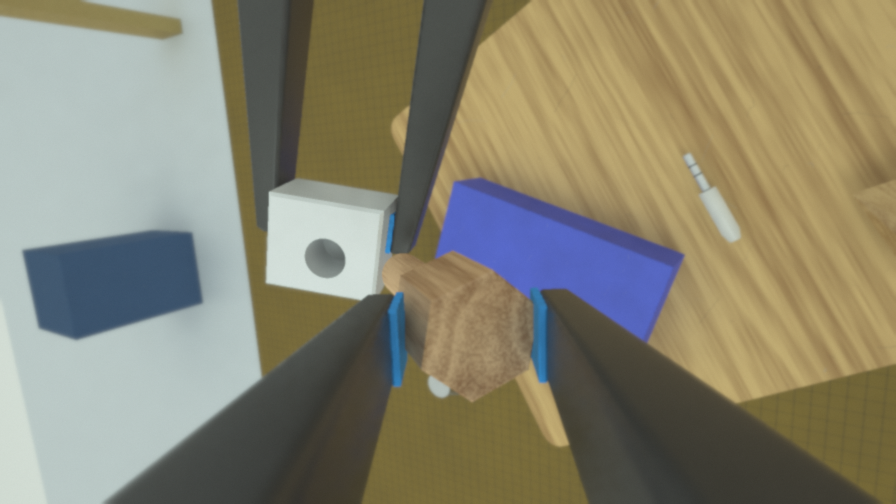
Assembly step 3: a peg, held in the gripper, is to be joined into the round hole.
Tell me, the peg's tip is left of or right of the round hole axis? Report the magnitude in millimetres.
29.5 mm right
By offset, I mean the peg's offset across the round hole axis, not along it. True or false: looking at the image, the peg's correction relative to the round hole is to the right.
False
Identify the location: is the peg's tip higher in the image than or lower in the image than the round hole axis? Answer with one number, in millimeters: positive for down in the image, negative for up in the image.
+0.9
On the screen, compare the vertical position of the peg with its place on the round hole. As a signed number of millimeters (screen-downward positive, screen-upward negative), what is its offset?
+0.9 mm
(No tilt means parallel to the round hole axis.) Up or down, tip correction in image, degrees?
Up 6.9°
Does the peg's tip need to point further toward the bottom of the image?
No
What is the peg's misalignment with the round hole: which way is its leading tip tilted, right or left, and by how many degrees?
Left, 26.6 degrees
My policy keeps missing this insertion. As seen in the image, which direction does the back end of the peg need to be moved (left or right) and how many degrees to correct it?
Left, 26.6 degrees
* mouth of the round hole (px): (325, 258)
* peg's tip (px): (402, 273)
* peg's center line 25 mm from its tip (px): (425, 292)
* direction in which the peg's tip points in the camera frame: [-0.35, -0.18, 0.92]
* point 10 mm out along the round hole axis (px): (315, 268)
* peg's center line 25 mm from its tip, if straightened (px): (385, 304)
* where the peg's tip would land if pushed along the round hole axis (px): (407, 263)
